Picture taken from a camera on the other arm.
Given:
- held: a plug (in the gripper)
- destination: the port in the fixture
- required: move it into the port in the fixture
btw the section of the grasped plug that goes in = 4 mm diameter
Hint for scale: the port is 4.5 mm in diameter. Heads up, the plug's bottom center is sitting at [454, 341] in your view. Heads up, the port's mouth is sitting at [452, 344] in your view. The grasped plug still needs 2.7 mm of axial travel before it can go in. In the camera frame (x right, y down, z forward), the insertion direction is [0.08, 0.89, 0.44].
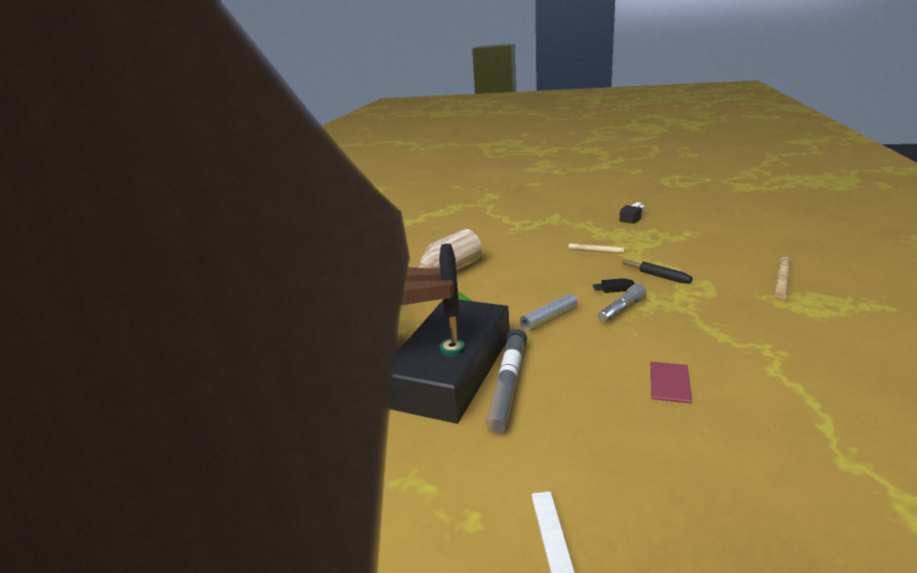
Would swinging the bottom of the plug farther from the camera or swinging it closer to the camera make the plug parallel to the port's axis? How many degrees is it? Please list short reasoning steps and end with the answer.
If it were straight, the plug would be seen about 58° from end-on
It's seen about 62° from end-on
Its tail end leans 62 - 58 = 4° farther from the camera, so its bottom points closer to the camera
=> 4° farther
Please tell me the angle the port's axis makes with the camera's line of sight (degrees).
58
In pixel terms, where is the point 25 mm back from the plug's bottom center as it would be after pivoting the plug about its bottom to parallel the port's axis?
[450, 303]
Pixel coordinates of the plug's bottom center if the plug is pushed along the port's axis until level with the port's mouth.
[454, 345]
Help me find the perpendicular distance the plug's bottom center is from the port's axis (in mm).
1.9
